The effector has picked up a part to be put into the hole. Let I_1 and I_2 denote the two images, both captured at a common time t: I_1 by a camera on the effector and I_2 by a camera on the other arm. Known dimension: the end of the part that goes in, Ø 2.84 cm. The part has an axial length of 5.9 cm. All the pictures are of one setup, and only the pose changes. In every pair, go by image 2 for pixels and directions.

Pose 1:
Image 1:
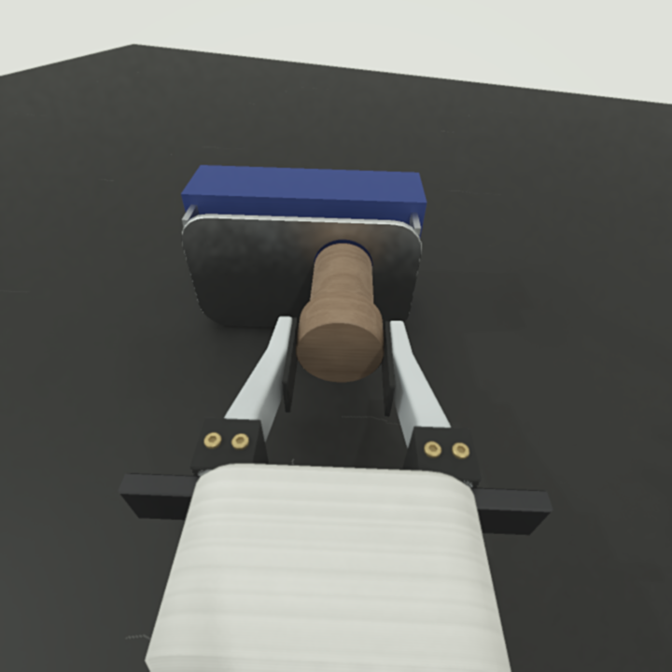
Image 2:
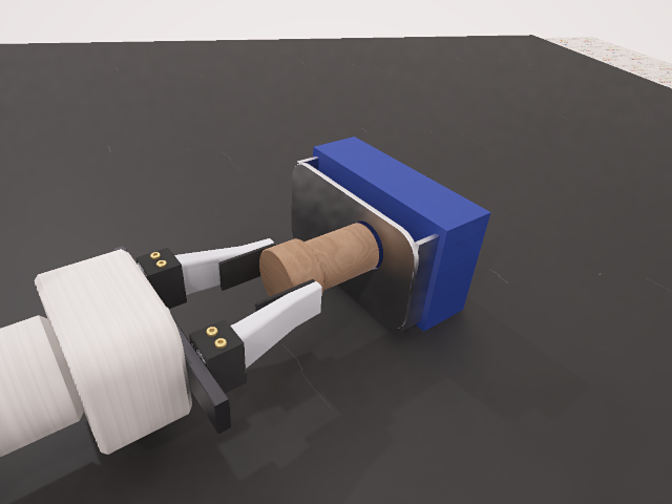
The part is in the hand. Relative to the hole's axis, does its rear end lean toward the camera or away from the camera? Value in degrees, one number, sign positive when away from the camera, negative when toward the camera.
0

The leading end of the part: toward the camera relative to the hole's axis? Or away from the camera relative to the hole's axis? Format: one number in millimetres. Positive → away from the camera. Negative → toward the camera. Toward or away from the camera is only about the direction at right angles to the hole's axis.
0.0

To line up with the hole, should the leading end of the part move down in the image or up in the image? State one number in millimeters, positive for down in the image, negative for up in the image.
0.0

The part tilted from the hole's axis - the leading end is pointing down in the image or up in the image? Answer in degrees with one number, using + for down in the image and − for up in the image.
0

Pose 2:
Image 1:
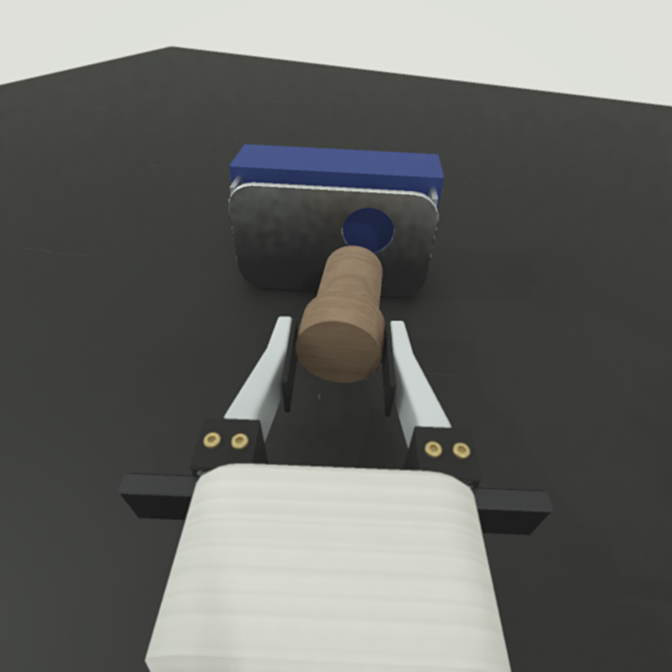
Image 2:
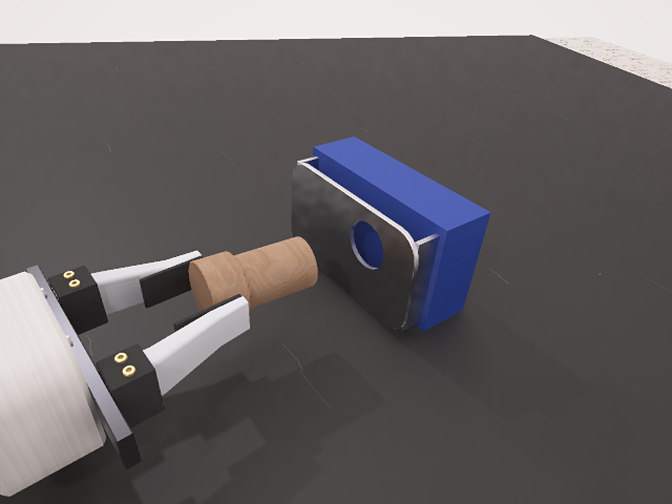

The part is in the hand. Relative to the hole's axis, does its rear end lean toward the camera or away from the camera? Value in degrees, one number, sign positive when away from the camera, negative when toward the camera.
2

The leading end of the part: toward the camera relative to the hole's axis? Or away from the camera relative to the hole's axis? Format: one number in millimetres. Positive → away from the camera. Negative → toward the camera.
4.1

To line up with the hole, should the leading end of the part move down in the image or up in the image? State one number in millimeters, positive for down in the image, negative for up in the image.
4.3

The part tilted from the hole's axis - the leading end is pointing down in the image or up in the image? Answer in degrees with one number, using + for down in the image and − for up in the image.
3

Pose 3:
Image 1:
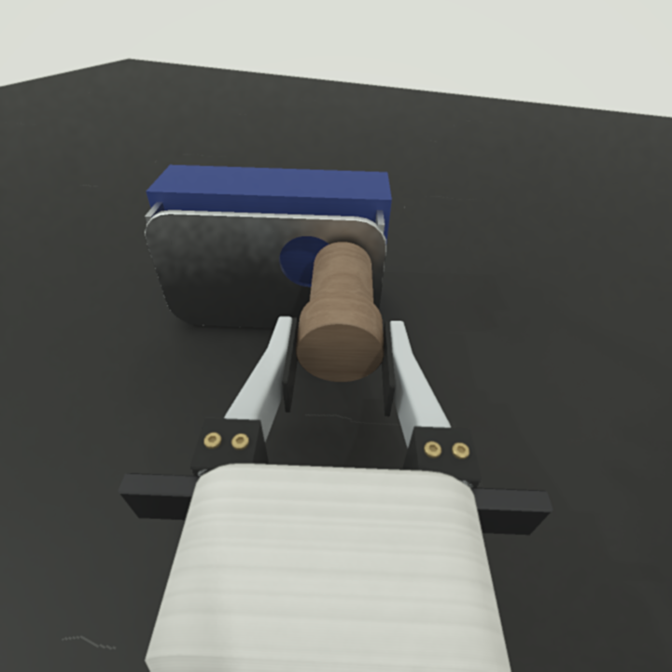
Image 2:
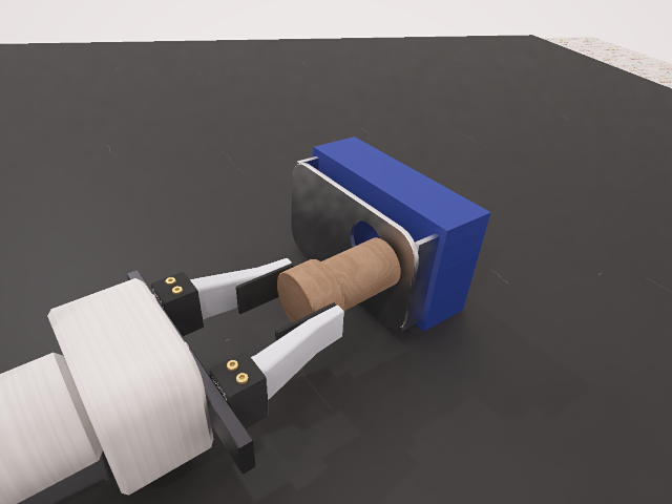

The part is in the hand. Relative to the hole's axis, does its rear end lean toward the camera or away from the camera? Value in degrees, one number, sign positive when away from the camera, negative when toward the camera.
2

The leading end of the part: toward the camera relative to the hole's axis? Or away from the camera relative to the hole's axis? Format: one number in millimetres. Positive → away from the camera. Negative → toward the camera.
-11.7

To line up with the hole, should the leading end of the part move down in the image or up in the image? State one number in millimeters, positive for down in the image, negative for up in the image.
-12.3

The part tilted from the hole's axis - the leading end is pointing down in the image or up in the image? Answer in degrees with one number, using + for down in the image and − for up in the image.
-2

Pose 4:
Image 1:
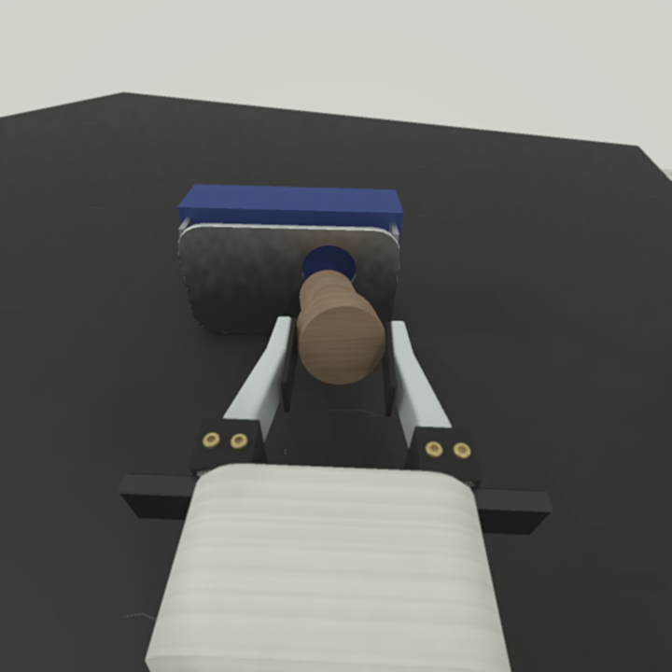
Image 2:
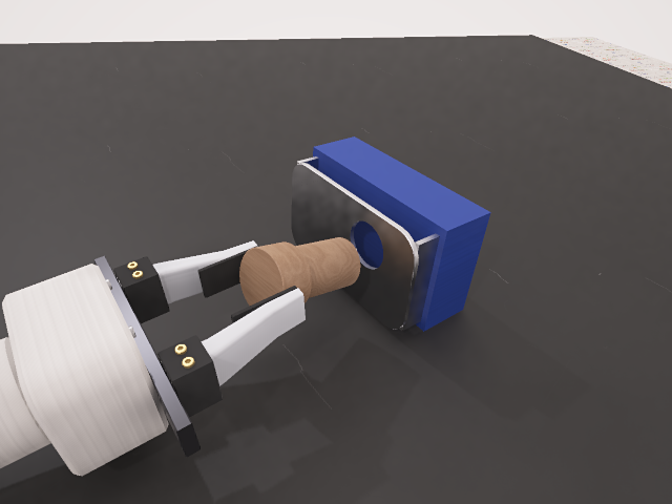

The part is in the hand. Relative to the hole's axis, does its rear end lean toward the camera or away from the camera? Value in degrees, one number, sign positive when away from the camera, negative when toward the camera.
-14

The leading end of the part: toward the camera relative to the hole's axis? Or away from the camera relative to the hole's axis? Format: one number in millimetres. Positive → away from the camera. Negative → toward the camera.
4.6

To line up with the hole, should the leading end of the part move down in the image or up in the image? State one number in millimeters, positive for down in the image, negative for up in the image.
-3.6

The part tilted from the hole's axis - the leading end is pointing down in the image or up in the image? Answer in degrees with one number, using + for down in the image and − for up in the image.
6

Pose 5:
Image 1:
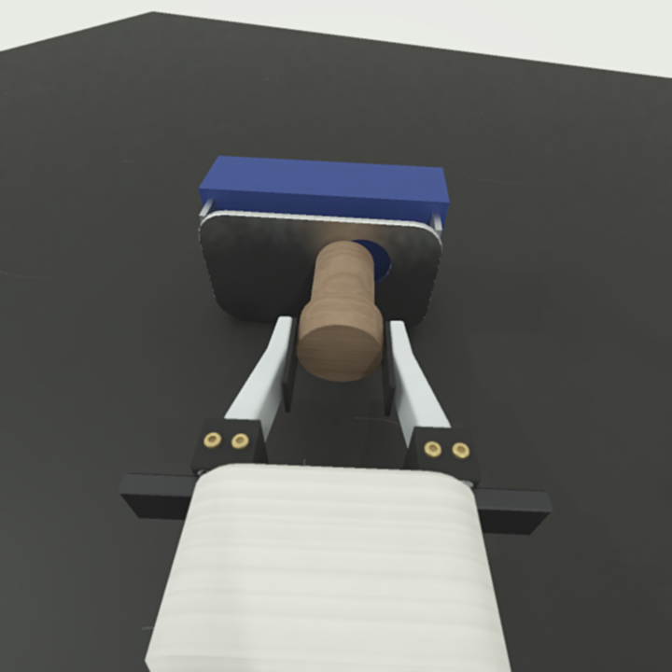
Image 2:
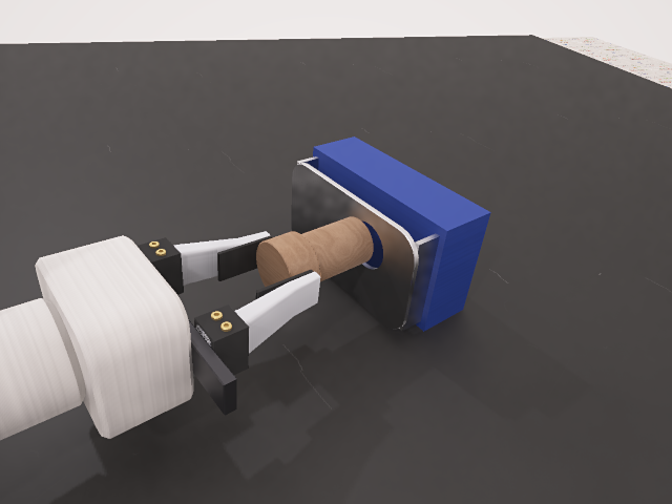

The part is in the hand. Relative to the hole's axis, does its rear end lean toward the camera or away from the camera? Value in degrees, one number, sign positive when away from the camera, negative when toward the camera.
-2

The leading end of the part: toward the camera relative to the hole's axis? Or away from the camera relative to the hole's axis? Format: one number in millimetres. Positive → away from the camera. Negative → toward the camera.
6.0

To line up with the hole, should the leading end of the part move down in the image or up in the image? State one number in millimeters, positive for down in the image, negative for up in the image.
5.0
